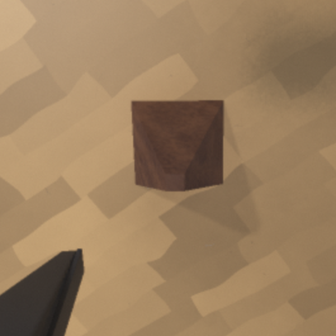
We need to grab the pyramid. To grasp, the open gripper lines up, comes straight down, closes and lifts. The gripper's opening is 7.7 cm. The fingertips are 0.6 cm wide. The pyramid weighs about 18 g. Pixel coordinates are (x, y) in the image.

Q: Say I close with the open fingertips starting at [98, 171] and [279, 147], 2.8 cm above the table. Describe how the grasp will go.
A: It's held firmly, and lifts cleanly.
